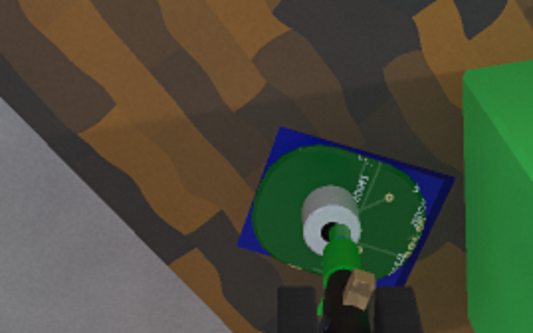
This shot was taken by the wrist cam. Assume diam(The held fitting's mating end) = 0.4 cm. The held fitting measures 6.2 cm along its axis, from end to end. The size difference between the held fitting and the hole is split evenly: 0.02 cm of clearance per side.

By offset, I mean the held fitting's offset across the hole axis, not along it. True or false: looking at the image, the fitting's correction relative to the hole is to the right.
False

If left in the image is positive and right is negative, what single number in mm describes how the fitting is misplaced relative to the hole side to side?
-1 mm

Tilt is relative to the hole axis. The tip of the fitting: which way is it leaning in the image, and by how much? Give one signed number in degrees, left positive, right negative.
-2°

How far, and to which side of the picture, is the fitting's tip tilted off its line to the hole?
2° to the right

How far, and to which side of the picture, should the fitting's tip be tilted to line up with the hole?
2° to the left
